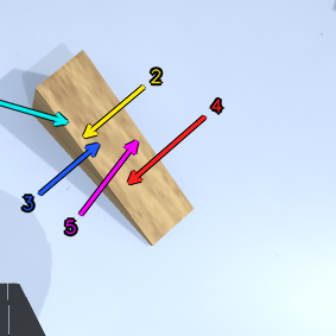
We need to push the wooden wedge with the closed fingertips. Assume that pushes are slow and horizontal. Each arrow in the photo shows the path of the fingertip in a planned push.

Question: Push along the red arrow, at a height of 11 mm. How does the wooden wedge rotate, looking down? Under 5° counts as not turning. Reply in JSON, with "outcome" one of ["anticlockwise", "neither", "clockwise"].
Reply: {"outcome": "clockwise"}
